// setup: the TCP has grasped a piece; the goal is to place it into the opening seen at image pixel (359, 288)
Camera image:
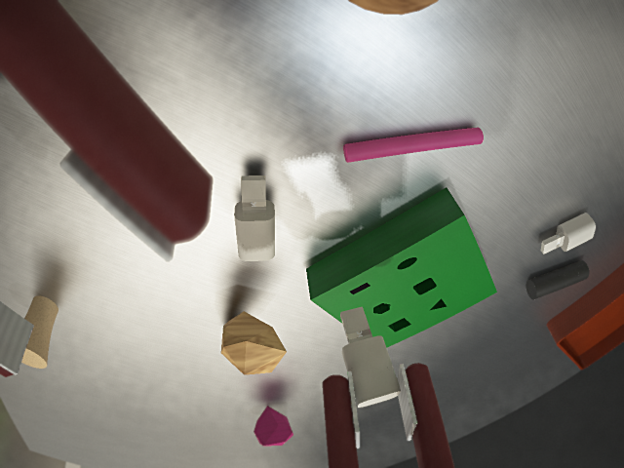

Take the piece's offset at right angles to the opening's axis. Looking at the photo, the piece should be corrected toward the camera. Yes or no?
No
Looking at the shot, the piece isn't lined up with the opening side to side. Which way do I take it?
Right
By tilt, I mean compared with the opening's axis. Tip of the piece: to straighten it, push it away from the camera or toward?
Away
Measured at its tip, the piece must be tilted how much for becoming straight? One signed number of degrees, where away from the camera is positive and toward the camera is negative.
+10°
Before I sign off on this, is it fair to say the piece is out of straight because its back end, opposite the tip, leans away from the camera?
Yes
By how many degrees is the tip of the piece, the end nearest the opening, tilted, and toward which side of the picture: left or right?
4° to the left
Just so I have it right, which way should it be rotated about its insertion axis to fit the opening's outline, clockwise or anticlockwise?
Anticlockwise
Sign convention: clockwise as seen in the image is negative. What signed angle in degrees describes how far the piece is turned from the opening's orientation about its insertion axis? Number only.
-31
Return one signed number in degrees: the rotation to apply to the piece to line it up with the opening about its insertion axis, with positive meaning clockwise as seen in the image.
-31
